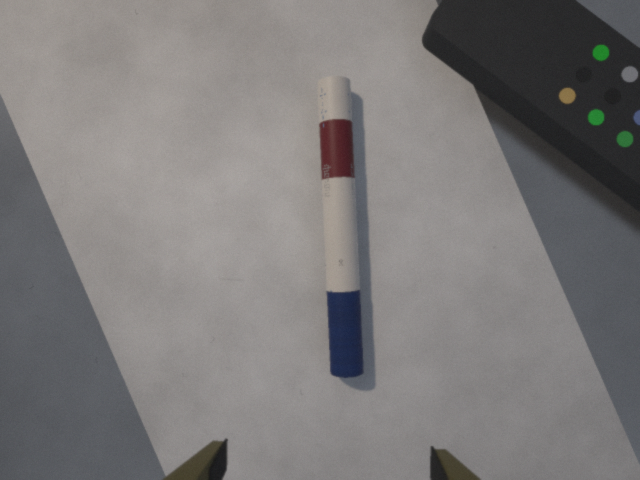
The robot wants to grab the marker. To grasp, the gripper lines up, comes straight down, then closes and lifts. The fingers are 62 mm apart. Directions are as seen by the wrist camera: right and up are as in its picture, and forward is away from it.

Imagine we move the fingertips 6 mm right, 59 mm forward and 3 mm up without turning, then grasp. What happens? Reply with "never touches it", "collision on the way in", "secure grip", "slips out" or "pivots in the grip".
never touches it
